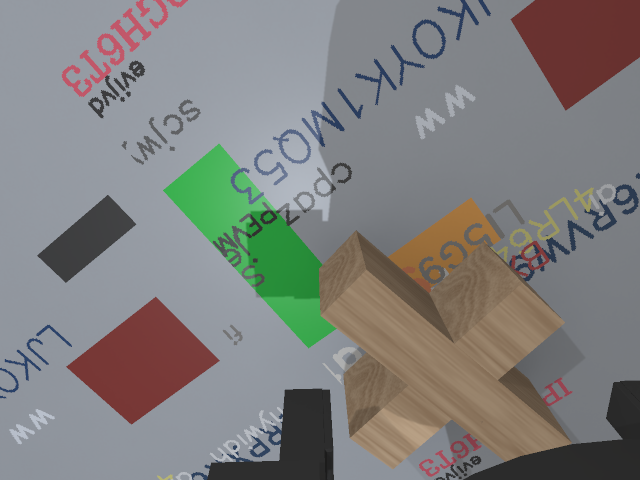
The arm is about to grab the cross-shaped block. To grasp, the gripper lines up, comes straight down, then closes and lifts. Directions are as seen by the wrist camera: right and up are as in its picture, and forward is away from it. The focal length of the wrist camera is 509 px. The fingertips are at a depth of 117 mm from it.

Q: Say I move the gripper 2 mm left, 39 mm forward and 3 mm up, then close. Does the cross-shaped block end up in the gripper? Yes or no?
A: Yes
